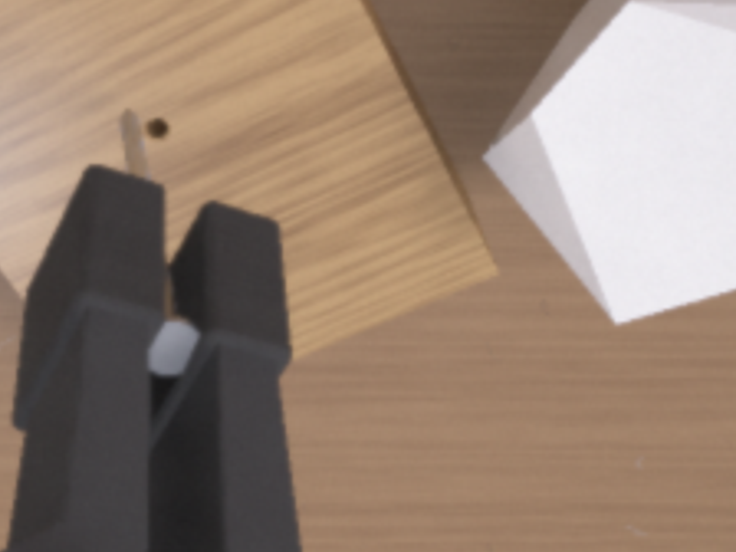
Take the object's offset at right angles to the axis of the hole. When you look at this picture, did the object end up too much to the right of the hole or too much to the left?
left

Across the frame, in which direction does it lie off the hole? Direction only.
left

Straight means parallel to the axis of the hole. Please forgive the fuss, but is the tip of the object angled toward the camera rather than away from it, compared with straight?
No

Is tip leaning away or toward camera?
away

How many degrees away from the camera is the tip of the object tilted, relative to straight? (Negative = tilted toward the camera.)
7°

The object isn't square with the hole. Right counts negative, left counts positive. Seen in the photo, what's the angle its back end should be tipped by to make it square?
4°

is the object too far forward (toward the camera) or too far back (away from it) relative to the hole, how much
too far forward, 5.3 mm

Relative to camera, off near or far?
Near

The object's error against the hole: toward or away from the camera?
Toward
